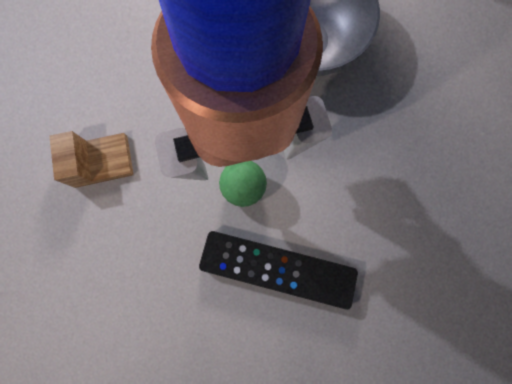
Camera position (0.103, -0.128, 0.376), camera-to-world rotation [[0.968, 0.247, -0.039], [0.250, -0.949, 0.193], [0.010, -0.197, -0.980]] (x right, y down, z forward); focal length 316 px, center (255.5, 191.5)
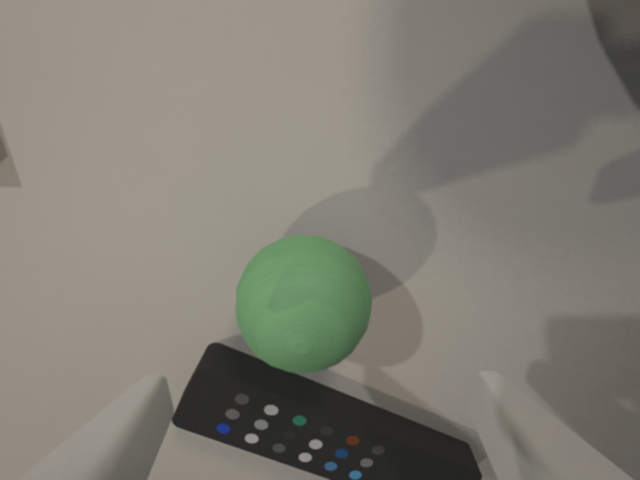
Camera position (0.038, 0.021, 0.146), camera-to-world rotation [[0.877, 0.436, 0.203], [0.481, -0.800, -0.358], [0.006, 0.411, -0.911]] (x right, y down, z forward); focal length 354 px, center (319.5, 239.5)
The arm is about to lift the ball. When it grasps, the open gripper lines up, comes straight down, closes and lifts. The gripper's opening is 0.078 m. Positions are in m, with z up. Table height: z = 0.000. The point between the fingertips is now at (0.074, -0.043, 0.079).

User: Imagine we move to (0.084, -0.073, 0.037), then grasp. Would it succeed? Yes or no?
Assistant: No

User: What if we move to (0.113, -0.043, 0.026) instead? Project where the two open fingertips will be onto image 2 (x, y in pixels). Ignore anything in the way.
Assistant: (307, 324) and (494, 321)

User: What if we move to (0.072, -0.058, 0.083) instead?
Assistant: (137, 441) and (436, 438)
